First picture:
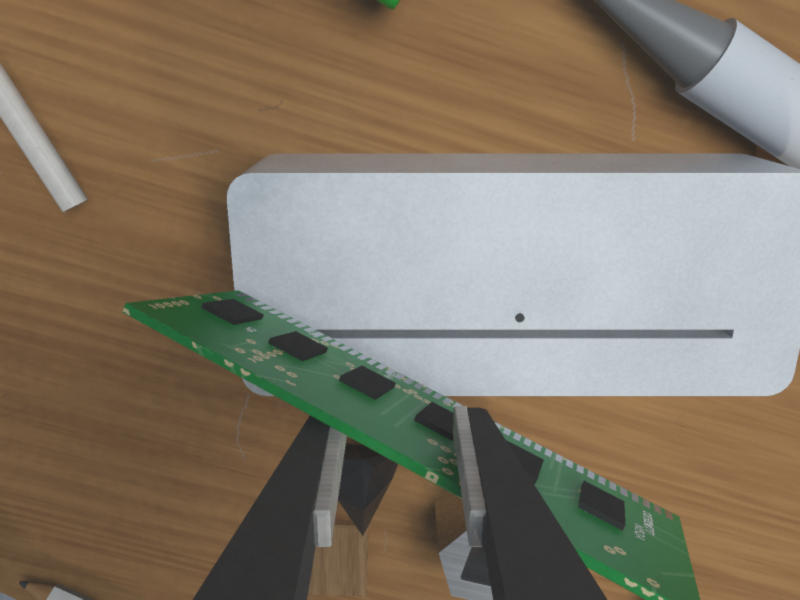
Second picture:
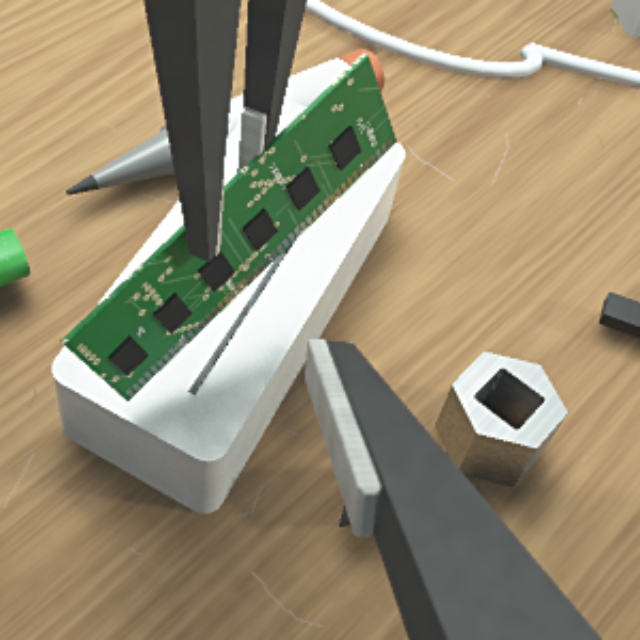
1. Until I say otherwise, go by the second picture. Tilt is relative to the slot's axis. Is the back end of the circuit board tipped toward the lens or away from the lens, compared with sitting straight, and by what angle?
Toward the lens, 11°
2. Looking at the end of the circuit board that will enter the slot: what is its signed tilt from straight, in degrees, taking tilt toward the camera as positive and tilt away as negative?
-11°
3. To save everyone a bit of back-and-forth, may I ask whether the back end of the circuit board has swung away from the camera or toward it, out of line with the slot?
Toward
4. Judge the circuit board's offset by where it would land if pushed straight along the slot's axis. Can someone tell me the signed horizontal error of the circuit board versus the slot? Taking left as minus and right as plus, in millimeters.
-3.0 mm
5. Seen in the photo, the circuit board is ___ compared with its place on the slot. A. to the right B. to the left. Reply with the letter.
B
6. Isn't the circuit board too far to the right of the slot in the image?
No
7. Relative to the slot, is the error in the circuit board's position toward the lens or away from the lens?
Toward the lens
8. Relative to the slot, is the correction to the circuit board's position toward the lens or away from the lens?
Away from the lens
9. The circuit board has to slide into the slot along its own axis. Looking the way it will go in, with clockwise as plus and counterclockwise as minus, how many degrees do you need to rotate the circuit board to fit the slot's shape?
-22°
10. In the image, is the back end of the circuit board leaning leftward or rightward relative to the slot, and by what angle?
Leftward, 20°
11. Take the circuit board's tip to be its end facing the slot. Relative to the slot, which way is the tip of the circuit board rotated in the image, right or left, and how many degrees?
Right, 20 degrees
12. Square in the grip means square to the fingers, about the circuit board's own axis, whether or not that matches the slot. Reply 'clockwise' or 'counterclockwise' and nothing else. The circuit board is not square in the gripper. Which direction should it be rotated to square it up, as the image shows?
counterclockwise
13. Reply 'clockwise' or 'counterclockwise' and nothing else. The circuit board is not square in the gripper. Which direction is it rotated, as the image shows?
clockwise
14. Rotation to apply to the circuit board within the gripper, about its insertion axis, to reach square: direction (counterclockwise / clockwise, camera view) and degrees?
counterclockwise, 24°
